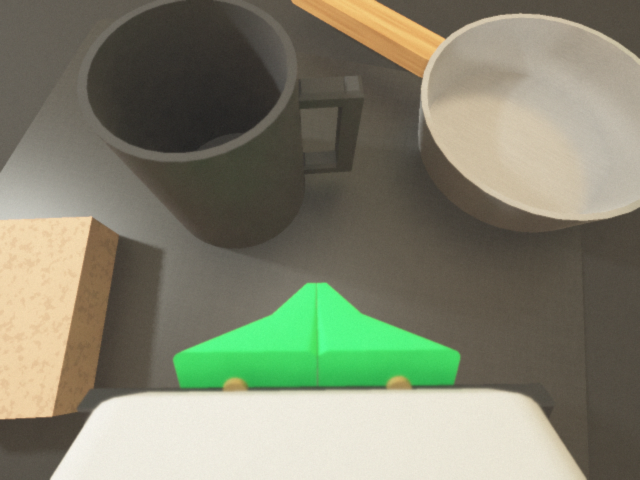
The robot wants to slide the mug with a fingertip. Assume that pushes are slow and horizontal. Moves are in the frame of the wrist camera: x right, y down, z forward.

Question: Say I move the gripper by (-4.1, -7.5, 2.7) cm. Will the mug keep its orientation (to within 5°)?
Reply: Yes.

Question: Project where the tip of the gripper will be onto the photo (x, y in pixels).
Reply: (224, 115)

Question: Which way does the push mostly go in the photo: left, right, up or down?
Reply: up

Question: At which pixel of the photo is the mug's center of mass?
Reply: (235, 149)

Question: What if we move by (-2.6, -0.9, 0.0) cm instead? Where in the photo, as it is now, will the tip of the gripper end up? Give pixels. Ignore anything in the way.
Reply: (242, 273)

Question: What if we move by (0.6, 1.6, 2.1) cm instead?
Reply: (330, 327)
